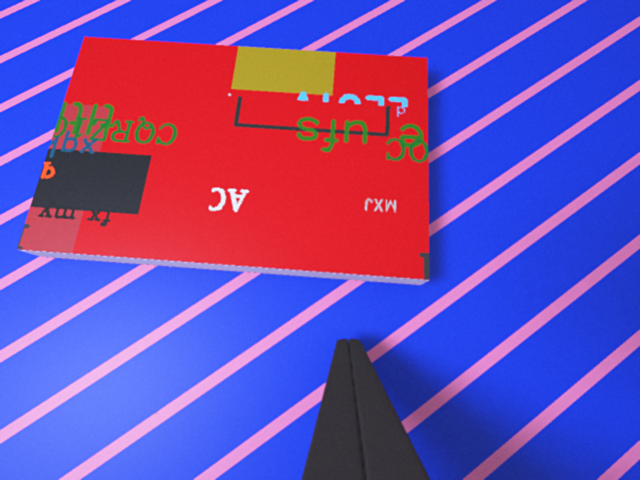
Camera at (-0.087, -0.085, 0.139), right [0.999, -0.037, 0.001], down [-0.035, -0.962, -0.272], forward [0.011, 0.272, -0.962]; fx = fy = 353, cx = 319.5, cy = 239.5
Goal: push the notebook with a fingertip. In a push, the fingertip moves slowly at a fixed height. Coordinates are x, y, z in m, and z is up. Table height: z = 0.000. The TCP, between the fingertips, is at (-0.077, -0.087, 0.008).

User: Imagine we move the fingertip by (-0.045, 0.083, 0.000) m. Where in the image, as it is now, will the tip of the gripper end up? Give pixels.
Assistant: (228, 143)

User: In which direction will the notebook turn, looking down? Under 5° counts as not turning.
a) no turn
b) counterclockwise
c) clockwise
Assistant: a

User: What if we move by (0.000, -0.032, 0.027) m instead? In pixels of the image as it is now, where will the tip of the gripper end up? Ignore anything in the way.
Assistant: (363, 475)

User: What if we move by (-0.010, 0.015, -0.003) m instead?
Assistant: (318, 305)

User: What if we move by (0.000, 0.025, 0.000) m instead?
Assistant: (343, 275)

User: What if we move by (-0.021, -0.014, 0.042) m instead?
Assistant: (275, 414)
